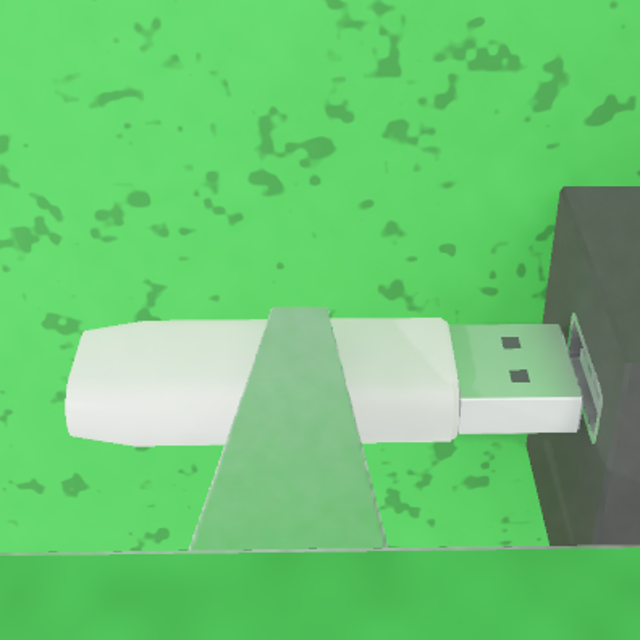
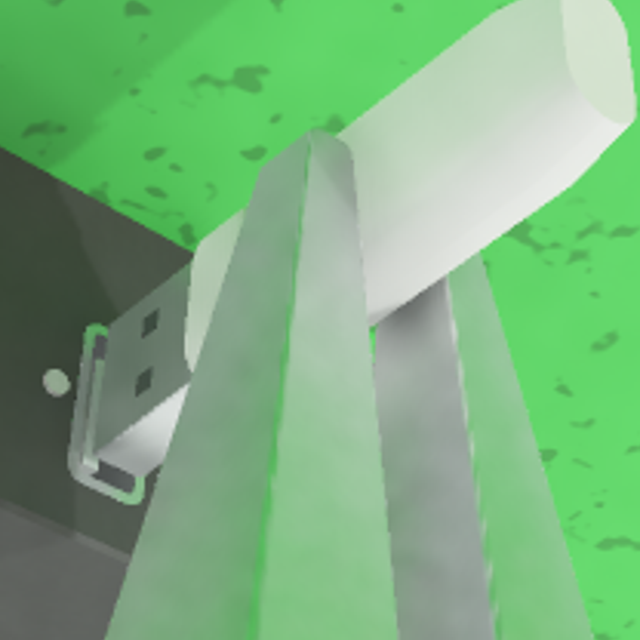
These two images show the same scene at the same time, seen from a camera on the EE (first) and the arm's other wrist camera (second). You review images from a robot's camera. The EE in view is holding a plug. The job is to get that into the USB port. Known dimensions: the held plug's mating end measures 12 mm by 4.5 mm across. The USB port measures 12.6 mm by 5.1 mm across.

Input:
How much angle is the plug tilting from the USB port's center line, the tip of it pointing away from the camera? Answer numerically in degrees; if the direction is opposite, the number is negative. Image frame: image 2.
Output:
0
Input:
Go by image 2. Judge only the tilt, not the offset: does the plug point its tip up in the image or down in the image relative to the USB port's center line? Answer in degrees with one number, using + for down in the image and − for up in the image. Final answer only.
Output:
0
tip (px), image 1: (569, 376)
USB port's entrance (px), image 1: (583, 375)
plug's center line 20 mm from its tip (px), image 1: (371, 378)
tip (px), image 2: (123, 400)
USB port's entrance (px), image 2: (113, 412)
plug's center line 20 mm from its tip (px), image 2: (300, 268)
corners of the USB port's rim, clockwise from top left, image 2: (94, 331), (148, 358), (133, 496), (76, 470)
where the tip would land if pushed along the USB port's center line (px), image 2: (112, 409)
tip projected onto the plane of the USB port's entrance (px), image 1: (582, 376)
